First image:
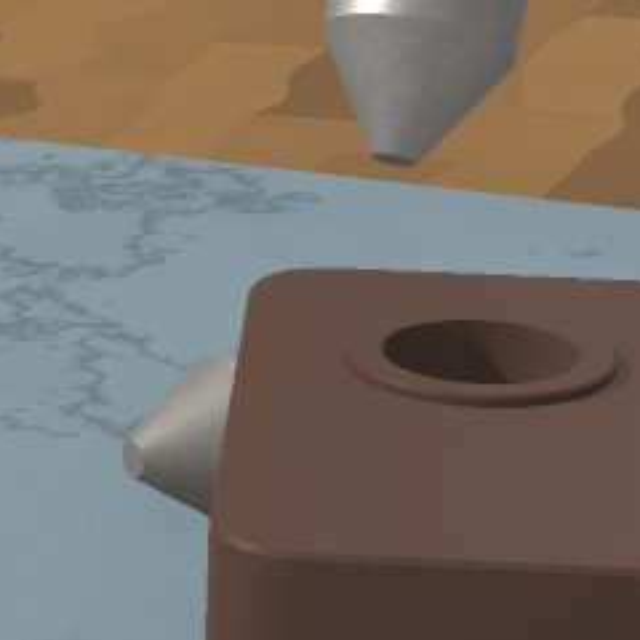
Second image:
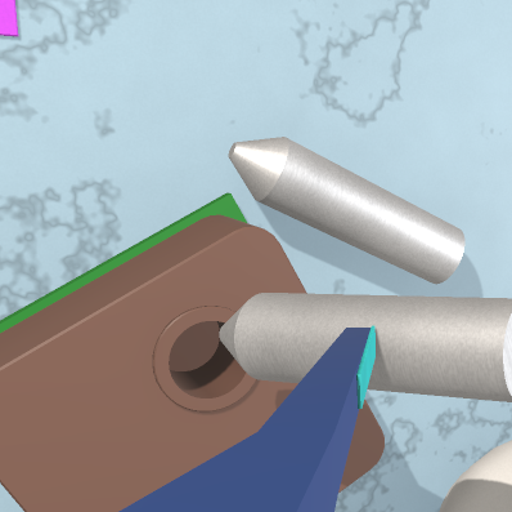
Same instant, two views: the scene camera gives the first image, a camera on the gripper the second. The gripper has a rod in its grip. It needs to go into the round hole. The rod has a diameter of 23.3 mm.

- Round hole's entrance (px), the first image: [480, 351]
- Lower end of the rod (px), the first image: [394, 160]
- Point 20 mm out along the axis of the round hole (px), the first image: [491, 188]
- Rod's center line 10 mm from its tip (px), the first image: [411, 79]
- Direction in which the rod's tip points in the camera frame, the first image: [-0.21, 0.97, -0.07]
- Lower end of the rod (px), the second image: [226, 334]
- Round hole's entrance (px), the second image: [210, 360]
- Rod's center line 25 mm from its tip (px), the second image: [298, 338]
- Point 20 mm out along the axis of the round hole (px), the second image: [229, 377]
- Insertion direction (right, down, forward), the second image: [-0.51, -0.22, 0.83]
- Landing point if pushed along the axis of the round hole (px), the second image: [205, 318]
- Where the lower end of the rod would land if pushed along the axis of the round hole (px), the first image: [384, 333]

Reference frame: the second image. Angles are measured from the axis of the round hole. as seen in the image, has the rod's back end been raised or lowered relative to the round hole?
it's been raised.

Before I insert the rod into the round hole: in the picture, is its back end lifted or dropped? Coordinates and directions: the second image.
Lifted

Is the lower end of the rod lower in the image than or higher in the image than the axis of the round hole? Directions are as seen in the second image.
Higher

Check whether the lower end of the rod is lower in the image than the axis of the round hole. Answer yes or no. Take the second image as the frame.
No

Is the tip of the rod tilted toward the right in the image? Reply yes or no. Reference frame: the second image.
no

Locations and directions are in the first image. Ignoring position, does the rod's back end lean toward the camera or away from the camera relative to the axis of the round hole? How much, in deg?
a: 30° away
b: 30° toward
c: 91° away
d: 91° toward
a

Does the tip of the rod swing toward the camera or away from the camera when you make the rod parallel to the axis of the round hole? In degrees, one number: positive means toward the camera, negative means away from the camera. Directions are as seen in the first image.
-30
